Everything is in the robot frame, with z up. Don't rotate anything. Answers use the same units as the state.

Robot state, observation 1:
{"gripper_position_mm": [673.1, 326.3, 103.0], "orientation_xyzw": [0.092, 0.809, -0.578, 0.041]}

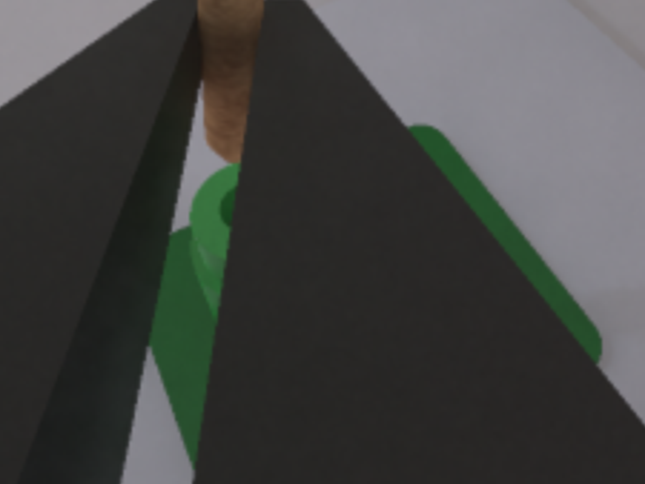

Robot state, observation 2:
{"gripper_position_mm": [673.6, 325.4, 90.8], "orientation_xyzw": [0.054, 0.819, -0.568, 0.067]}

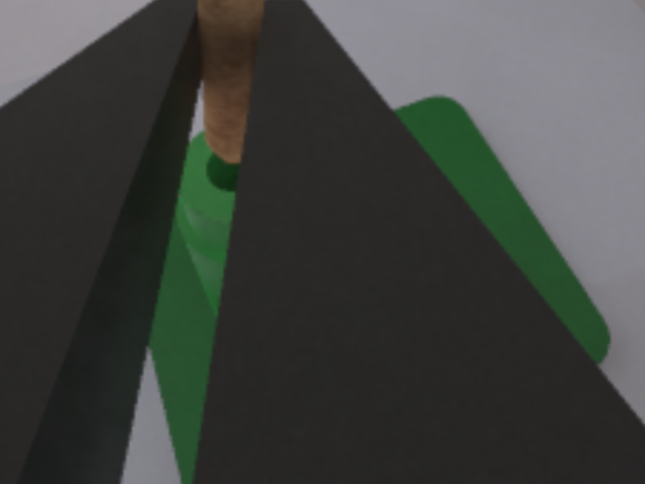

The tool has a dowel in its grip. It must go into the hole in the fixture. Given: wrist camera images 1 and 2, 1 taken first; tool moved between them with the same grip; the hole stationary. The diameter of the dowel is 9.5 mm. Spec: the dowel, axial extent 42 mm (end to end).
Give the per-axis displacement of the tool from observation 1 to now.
[0.5, -0.9, -12.2]
